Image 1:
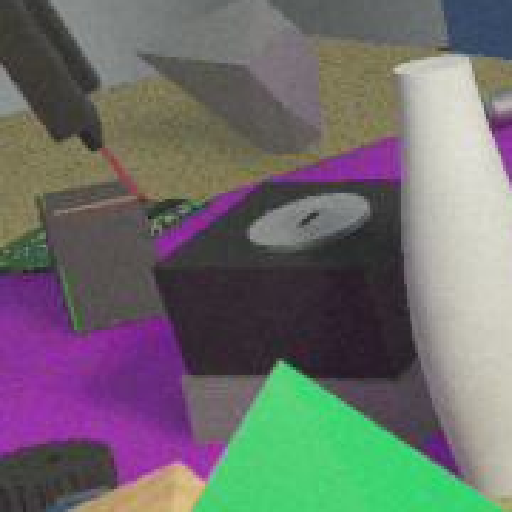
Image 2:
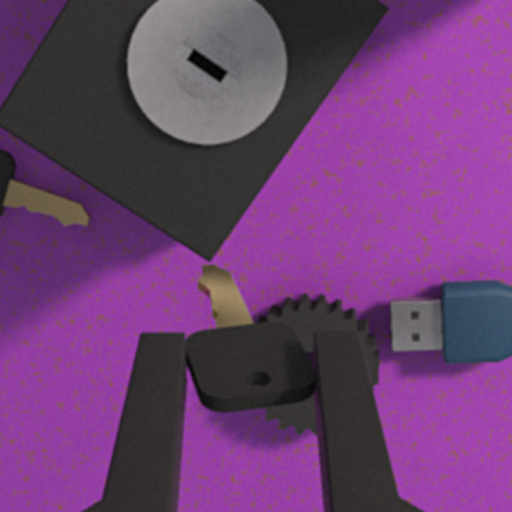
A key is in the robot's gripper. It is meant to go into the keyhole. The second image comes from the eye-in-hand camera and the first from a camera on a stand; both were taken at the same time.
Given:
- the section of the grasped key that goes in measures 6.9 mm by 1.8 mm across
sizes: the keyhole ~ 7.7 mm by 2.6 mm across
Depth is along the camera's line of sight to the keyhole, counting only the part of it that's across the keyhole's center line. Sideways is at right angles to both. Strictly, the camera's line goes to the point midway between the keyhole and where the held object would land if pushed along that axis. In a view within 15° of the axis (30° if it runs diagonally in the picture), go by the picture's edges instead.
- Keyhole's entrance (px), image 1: [308, 219]
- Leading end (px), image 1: [145, 199]
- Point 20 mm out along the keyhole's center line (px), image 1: [284, 142]
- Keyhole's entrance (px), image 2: [207, 65]
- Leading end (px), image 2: [207, 269]
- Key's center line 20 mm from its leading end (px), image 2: [233, 330]
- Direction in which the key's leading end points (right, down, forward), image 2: [-0.26, -0.50, 0.83]
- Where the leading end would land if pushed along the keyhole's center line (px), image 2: [208, 246]
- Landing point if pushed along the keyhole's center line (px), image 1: [164, 255]

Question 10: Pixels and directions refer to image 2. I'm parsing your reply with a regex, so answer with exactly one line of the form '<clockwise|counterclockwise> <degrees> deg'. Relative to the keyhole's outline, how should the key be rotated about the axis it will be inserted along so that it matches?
clockwise 34.8 deg

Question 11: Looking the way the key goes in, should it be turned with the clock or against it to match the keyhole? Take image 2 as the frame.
With it

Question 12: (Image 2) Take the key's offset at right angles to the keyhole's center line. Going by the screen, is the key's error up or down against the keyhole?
The error is down on the screen.

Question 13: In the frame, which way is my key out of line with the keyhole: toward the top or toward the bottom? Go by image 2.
bottom

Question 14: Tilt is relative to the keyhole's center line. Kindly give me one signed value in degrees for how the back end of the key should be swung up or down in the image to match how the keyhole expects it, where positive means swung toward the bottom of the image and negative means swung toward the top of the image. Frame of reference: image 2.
-14.2°

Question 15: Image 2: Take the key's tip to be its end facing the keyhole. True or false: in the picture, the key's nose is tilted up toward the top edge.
True
